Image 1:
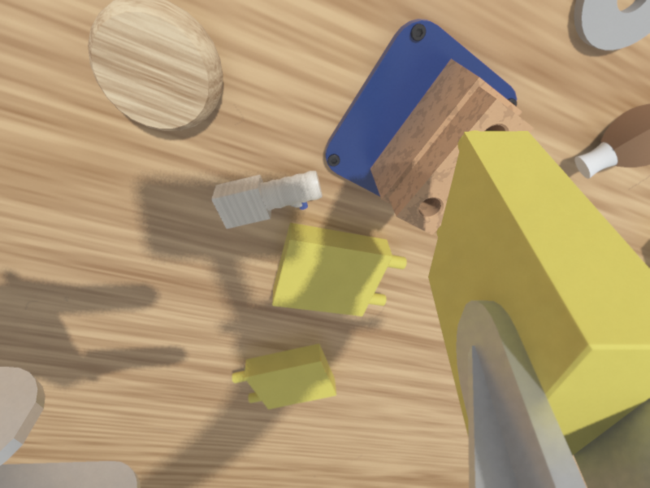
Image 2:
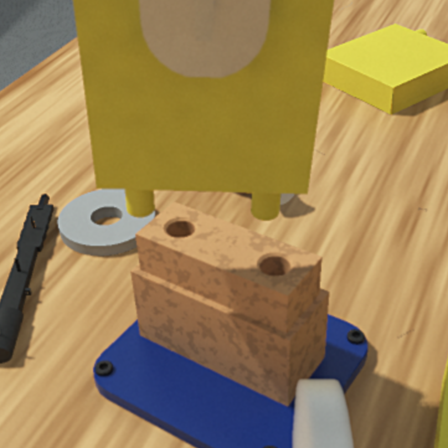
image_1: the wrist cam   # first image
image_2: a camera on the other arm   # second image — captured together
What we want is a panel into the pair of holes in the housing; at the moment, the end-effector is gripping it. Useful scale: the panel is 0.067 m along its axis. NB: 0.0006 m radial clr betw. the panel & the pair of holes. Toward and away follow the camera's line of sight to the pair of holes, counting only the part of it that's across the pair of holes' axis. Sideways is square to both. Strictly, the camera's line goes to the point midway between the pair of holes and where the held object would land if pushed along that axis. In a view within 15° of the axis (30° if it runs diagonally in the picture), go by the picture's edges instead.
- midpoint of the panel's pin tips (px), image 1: [457, 190]
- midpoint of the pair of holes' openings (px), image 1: [460, 175]
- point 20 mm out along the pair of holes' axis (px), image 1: [484, 207]
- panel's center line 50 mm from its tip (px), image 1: [522, 338]
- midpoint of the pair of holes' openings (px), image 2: [226, 244]
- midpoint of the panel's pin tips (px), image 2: [202, 211]
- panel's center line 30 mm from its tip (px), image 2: [203, 109]
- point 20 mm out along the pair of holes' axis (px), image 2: [223, 183]
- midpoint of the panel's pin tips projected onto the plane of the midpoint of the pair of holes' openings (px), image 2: [206, 265]
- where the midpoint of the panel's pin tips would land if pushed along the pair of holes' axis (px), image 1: [438, 163]
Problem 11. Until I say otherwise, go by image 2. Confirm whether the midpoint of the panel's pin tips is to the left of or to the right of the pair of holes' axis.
left
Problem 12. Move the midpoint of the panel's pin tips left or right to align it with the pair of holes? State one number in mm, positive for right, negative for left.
6
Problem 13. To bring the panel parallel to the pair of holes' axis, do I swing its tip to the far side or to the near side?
near side
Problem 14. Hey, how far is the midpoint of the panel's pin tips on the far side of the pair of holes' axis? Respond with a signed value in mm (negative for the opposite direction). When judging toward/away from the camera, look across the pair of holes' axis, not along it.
-8
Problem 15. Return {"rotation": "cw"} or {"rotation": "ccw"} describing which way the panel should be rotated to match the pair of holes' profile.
{"rotation": "cw"}
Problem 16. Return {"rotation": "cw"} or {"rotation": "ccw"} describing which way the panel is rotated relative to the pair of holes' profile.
{"rotation": "ccw"}
